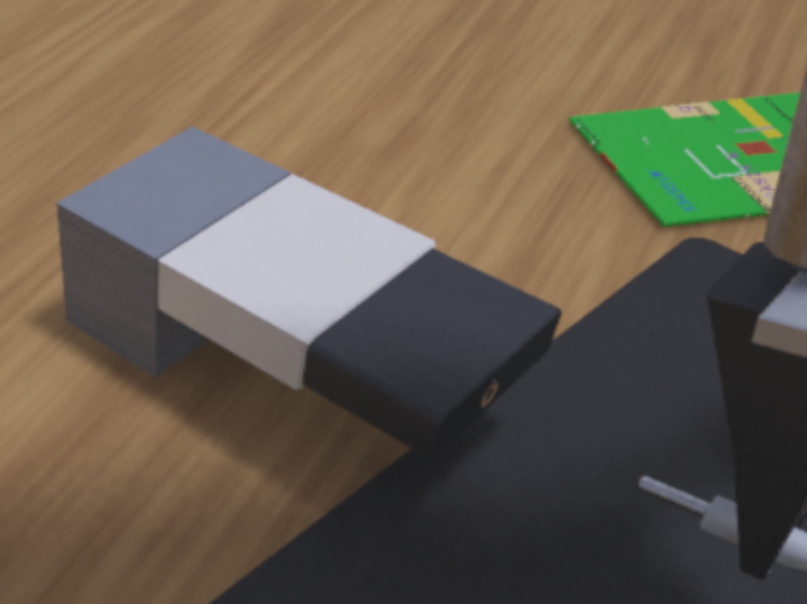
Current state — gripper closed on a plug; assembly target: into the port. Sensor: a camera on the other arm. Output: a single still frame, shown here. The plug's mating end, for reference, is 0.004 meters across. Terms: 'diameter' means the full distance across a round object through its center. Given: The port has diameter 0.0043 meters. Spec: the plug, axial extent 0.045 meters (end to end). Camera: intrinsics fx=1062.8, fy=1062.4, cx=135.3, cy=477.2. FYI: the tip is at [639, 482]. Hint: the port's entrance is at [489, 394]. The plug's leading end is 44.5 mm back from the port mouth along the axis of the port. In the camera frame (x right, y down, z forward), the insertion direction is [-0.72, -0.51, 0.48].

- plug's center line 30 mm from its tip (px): [759, 533]
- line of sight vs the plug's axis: 77°
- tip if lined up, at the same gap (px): [641, 476]
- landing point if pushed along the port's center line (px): [489, 401]
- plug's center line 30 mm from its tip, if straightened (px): [754, 543]
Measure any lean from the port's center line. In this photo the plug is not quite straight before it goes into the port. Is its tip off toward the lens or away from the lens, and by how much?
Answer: Away from the lens, 6°
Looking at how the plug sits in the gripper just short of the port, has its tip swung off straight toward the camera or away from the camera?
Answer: Its tip has swung 6° away from the camera.
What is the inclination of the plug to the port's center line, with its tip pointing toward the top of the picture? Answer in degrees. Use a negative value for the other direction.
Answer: -5
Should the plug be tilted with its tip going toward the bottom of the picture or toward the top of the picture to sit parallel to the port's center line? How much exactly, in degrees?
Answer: up, 5°
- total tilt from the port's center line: 8°
